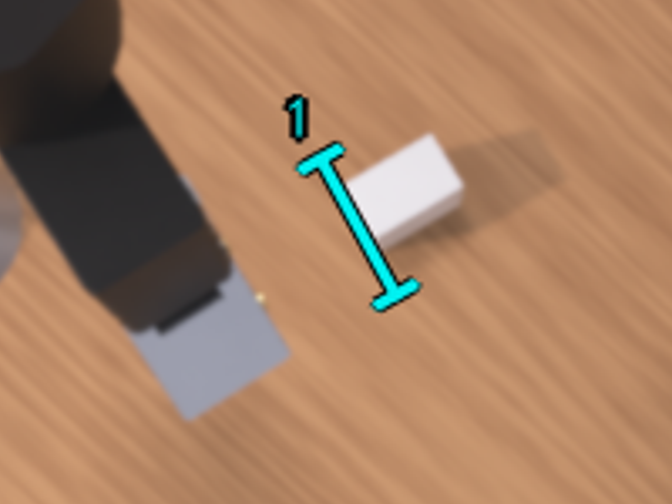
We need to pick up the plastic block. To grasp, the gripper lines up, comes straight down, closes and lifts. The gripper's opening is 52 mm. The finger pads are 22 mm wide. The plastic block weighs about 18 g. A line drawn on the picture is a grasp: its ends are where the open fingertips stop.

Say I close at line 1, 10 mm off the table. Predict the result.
It's held firmly, and lifts cleanly.
